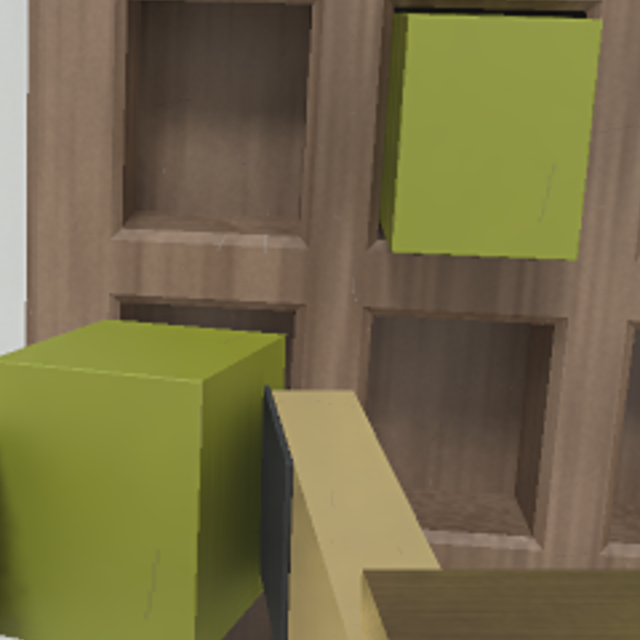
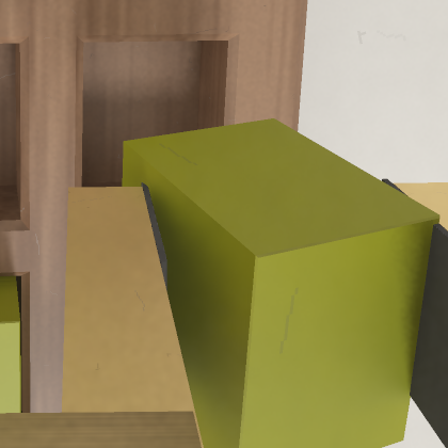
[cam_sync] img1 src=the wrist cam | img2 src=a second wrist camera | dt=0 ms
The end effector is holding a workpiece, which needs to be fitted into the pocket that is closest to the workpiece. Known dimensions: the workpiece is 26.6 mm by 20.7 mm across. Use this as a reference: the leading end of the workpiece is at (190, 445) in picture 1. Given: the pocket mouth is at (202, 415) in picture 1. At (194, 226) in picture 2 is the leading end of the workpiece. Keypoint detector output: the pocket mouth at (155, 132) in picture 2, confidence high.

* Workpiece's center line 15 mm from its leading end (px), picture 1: (140, 479)
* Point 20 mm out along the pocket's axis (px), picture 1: (190, 468)
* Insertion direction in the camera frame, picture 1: [0.12, -0.23, 0.97]
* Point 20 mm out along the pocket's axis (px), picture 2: (187, 178)
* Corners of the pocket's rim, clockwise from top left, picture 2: (84, 44), (230, 41), (221, 215), (82, 220)
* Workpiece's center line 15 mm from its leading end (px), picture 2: (263, 289)
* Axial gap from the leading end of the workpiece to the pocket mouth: 25 mm
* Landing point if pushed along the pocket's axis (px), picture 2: (153, 160)
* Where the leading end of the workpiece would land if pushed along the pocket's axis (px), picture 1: (205, 382)
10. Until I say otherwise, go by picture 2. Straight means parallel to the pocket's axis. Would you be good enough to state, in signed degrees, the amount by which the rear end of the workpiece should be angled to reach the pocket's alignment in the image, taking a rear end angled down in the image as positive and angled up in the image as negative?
-5°
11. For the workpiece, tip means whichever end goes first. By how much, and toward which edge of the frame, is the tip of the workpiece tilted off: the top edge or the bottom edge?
5° toward the top edge
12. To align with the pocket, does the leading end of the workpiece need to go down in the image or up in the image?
Up
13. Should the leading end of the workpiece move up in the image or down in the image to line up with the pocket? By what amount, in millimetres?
4 mm up
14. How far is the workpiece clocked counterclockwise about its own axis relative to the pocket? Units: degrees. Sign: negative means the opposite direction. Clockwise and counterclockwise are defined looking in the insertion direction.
1
